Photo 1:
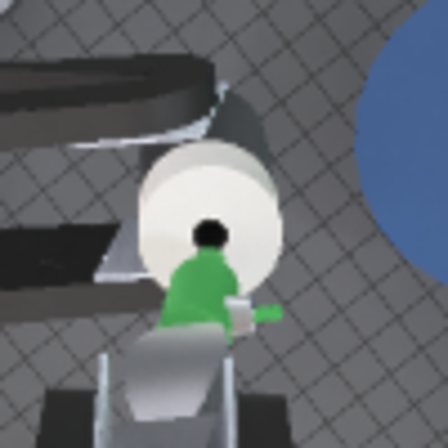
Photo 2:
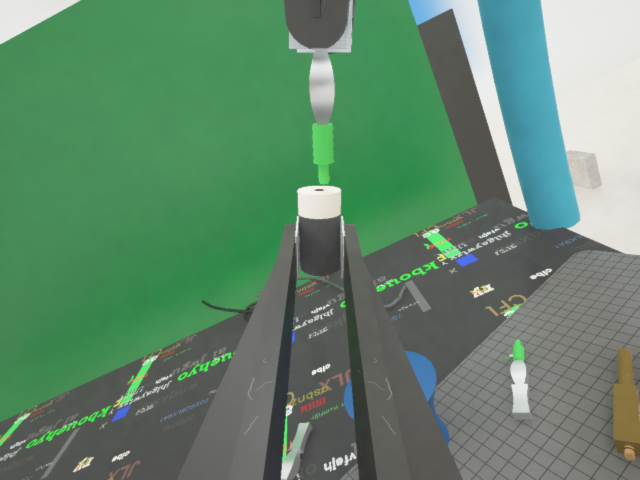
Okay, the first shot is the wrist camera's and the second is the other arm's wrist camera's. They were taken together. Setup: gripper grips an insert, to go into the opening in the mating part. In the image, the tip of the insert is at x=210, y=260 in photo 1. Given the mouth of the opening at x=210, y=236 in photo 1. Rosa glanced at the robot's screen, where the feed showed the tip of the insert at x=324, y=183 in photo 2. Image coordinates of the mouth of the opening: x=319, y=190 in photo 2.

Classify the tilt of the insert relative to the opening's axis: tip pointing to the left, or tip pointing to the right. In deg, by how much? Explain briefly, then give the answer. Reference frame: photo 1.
Tip at x=210, y=260
30 mm back along its center line: x=186, y=370
If it were straight, that would be at x=218, y=371
The difference has a component of 32.3 px to the left
At about 9.92 px/mm, that's 32.3 / 9.92 = 3.3 mm
Its back end leans asin(3.3 / 30) = 6° that way, so its tip points to the right
Answer: Right, 6°
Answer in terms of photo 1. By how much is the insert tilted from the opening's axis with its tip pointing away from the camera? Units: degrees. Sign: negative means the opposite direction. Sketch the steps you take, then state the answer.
If it were straight, the insert would be seen about 22° from end-on
It's seen about 22° from end-on
Its back end leans 22 - 22 = 0°
Answer: 0
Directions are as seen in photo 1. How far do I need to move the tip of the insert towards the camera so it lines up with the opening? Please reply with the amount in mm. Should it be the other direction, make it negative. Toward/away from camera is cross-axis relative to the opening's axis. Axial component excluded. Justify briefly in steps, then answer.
Photo 1: tip at x=210, y=260, opening at x=210, y=236
Photo 2: tip at x=324, y=183, opening at x=319, y=190
Let g be the gap along the axis, d the offset away from photo 1's camera, and s the offset to the right in photo 1
s ≈ -0.2 mm
In photo 1 it looks 2.8 mm out along the axis: 0.36 g + 0.93 d = 2.8
In photo 2 it looks 2.7 mm out along the axis: 0.98 g - 0.02 d + 0.2 s = 2.7
Solving: g = 2.8 mm, d = 1.9 mm
Answer: 1.9
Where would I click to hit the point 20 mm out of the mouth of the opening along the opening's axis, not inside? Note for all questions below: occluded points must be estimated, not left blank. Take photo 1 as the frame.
x=215, y=303
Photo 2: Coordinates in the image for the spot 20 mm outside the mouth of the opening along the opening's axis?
x=318, y=137
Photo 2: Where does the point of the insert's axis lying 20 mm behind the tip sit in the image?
x=322, y=130
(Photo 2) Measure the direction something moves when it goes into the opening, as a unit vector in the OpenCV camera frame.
[0.01, 0.94, 0.33]
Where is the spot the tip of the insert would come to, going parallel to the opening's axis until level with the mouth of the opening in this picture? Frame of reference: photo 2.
x=324, y=190
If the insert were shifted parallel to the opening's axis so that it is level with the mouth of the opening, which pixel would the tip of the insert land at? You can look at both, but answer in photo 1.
x=209, y=252
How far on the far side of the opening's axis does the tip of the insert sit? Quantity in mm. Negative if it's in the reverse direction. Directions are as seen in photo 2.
-0.3
